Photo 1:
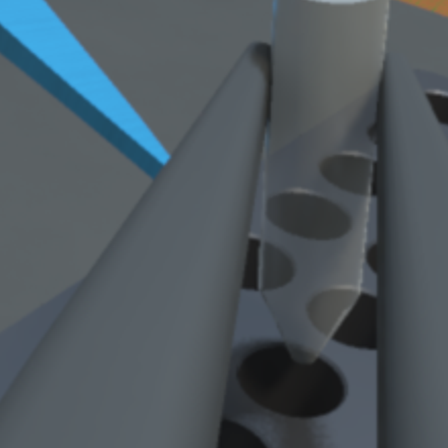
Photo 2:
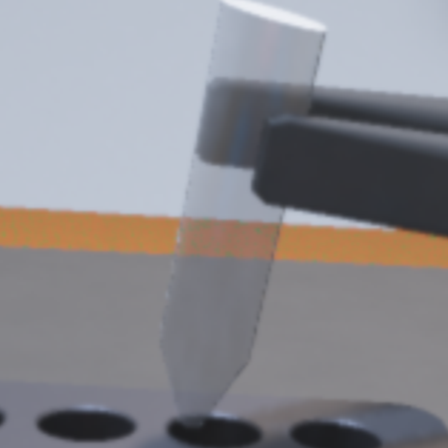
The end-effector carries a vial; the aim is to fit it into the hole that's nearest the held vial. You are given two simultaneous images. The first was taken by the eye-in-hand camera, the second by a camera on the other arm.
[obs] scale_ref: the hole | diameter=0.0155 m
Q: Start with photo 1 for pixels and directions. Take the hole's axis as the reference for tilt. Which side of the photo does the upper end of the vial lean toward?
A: The left.
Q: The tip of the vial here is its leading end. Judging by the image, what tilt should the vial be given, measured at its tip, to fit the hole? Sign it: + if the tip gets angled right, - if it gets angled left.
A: -8°
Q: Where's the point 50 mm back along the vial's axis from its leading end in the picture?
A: (327,53)
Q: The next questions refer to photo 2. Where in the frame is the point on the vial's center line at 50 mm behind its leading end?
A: (256,99)
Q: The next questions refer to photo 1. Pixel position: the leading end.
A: (304,355)
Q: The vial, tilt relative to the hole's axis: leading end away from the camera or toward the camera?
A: Away
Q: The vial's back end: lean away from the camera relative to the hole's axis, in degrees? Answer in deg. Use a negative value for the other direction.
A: -5
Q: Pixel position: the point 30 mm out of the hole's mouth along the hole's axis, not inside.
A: (337,201)
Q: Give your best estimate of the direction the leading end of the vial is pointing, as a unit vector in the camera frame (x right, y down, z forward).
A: [-0.07, 0.88, 0.47]
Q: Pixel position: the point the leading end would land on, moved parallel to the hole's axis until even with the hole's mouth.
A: (302,363)
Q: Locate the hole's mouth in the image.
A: (292,378)
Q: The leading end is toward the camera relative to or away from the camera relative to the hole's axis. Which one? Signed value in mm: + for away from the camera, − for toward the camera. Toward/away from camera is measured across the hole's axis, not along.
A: 4
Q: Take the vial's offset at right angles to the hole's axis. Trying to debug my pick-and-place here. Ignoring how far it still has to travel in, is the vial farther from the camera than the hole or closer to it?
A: Farther
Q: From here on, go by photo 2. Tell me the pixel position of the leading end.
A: (189,421)
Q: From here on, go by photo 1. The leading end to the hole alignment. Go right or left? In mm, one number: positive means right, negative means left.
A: -1
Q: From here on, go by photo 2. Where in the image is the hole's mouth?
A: (214,429)
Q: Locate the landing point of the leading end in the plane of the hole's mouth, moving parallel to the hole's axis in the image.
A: (189,430)
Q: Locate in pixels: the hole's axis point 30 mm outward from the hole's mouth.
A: (225,243)
